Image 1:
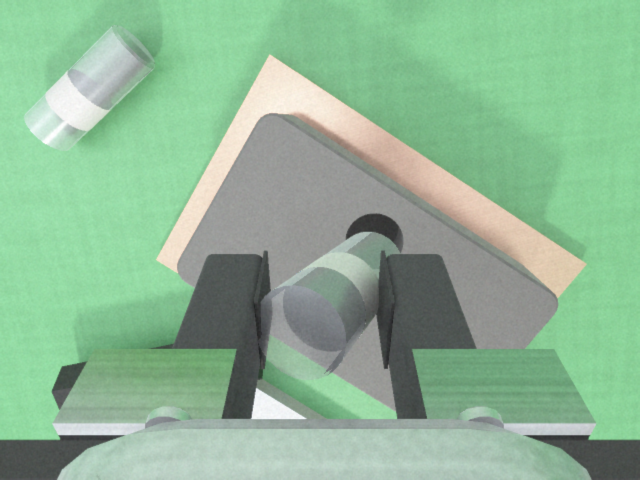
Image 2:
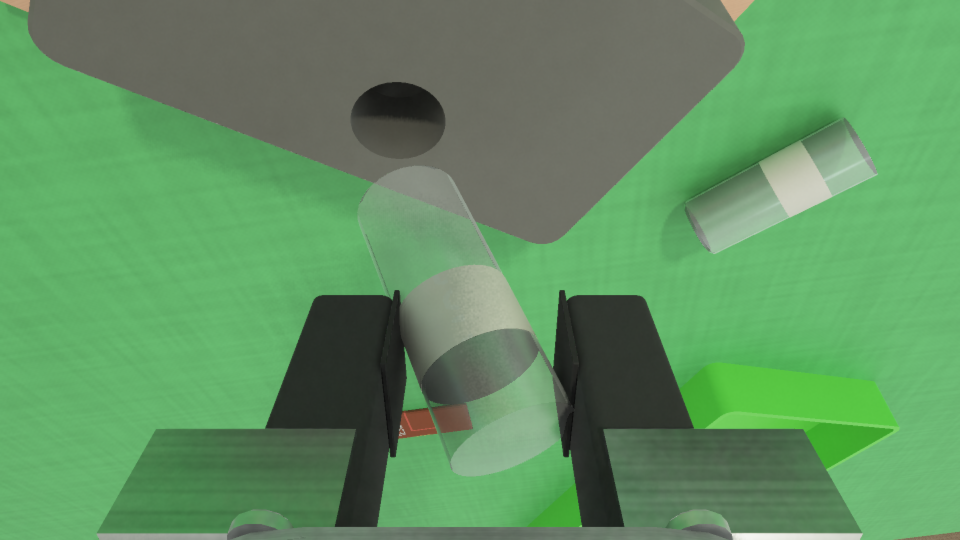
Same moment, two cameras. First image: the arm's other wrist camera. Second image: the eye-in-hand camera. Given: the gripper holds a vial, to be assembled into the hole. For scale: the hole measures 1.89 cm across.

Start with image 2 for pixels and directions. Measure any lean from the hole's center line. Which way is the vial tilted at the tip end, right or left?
Left
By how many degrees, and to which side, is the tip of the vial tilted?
17° to the left
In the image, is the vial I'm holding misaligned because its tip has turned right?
No
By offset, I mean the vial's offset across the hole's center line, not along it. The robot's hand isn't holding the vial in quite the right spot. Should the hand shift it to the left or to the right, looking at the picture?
It should shift it to the left.
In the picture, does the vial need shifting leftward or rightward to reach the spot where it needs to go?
It needs shifting leftward.
